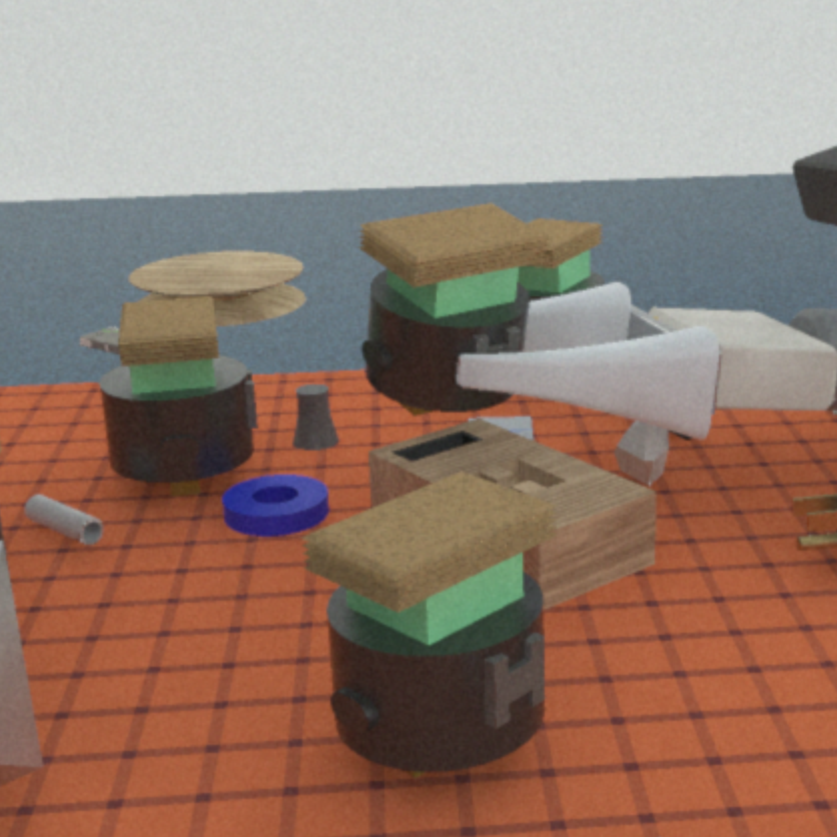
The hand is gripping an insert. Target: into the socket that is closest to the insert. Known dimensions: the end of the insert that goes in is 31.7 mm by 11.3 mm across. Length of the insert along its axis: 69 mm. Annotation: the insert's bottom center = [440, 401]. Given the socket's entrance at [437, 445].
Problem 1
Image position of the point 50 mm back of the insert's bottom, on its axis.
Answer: [451, 279]
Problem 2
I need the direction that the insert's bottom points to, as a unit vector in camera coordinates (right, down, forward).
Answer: [-0.11, 0.87, 0.49]
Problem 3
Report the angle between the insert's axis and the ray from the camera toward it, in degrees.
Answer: 61.3°
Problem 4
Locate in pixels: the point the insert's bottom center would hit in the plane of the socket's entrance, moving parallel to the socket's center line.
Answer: [441, 440]
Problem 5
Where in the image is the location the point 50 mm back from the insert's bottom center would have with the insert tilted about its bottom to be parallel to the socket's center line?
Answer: [435, 272]
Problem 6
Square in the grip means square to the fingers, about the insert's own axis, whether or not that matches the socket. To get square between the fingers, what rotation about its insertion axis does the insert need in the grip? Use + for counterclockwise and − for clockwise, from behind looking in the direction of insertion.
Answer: -21.8°
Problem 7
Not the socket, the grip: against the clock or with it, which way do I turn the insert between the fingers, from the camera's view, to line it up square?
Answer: with
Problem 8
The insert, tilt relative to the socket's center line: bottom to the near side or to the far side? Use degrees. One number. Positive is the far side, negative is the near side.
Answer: 9.4
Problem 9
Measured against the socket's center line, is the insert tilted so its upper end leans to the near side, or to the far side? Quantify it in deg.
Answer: Near side, 9.4°
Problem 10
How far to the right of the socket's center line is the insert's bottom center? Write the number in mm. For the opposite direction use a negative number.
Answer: 2
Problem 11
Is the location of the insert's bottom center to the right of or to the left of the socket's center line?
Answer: Right
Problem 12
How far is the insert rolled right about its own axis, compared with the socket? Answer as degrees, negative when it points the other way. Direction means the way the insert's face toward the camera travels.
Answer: -2.3
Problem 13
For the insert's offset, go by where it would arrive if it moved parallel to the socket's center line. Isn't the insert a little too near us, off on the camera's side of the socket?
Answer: No
